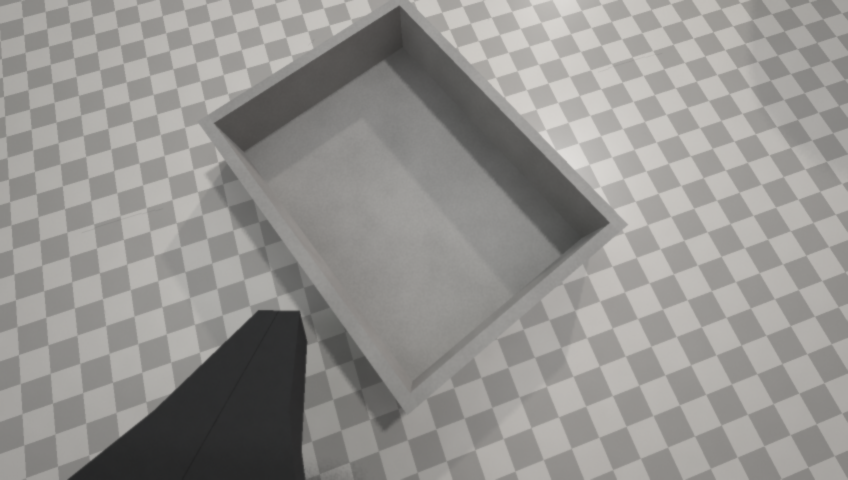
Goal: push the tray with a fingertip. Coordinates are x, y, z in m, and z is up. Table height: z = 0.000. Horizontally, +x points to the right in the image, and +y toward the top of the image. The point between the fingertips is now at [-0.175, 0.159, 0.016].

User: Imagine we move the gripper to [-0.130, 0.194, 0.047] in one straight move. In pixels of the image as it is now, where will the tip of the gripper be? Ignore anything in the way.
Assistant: [430, 176]

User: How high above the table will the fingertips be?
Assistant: 0.047 m

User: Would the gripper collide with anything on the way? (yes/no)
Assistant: yes

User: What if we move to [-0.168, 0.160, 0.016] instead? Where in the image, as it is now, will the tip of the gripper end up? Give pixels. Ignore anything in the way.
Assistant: [308, 319]

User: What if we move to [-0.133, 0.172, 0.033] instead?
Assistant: [420, 275]
